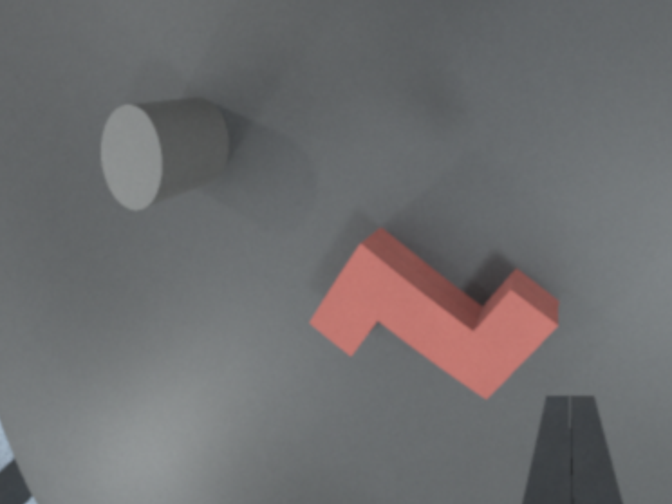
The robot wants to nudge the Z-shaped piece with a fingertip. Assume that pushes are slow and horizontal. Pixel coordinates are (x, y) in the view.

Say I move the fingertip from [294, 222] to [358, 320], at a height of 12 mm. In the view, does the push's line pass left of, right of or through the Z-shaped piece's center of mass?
Left of it

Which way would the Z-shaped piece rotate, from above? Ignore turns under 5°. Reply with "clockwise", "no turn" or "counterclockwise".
counterclockwise
